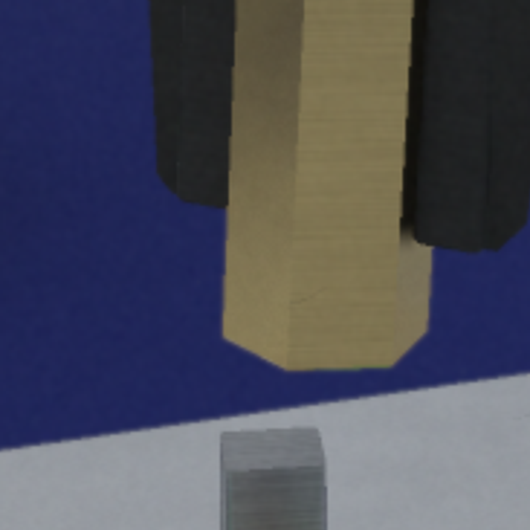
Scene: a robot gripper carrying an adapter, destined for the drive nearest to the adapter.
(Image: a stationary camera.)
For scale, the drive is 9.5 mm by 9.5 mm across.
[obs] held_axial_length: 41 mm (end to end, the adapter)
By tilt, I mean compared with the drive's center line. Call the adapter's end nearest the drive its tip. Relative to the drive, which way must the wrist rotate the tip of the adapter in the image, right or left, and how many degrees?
Right, 3 degrees
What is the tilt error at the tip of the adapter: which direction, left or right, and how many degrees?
Left, 3°
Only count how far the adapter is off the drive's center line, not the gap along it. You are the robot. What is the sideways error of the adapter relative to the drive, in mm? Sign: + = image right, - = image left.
+5.1 mm
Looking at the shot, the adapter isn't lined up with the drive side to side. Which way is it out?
Right
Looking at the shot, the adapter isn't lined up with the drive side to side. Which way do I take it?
Left
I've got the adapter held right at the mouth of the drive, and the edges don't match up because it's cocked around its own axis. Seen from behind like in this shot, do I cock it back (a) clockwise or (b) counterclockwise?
a
